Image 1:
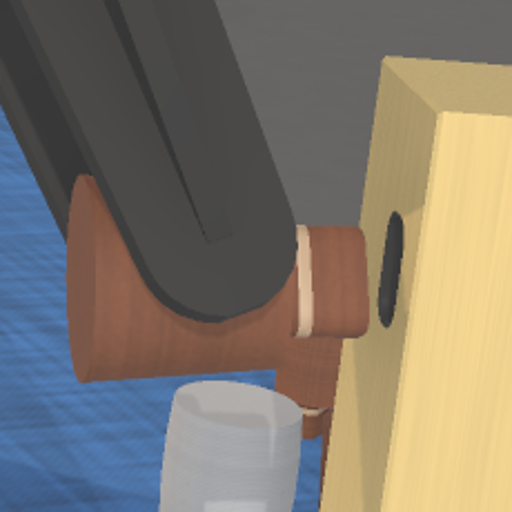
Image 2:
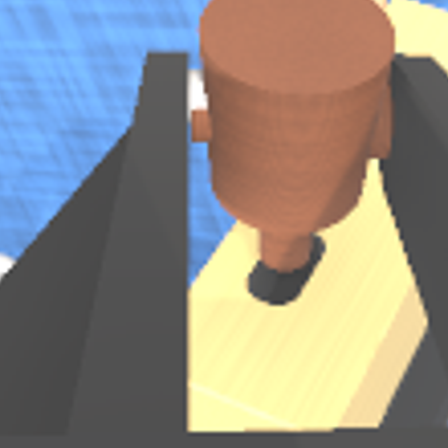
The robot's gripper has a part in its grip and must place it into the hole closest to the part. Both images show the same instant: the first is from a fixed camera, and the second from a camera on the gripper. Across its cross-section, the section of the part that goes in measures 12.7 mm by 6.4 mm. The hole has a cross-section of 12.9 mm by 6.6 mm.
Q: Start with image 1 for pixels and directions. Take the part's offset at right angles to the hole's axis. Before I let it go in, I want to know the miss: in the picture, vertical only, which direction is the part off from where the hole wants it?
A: Down
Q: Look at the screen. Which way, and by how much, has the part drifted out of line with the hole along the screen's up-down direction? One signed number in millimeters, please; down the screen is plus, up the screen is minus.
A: +1.7 mm
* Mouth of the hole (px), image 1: (390, 269)
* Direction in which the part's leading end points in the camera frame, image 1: [1.00, 0.02, 0.04]
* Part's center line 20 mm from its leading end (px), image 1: (187, 279)
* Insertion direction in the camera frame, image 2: [-0.05, 0.78, 0.63]
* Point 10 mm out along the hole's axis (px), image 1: (304, 263)
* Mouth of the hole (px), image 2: (286, 265)
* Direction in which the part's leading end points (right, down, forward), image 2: [-0.07, 0.81, 0.58]
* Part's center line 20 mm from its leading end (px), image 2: (291, 114)
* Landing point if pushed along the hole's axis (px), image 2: (282, 254)
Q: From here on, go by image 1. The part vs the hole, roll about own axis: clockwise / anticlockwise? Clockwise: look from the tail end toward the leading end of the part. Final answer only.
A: Anticlockwise
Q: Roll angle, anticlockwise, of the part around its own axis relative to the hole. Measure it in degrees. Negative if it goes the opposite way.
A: +29
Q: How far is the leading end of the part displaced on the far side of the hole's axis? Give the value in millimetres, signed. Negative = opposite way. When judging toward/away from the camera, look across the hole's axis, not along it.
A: -0.8
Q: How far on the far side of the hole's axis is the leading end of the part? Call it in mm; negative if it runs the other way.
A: -0.8
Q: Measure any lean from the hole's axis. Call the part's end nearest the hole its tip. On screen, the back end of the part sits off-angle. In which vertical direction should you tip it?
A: Up
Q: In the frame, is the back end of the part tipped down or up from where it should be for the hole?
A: down
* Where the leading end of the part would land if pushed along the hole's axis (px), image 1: (392, 284)
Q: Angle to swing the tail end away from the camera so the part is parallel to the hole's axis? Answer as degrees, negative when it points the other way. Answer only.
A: -1
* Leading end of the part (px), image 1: (361, 282)
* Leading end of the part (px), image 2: (283, 235)
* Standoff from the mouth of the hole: 3.6 mm
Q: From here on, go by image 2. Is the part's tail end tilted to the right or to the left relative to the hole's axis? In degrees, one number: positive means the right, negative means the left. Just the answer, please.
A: +1
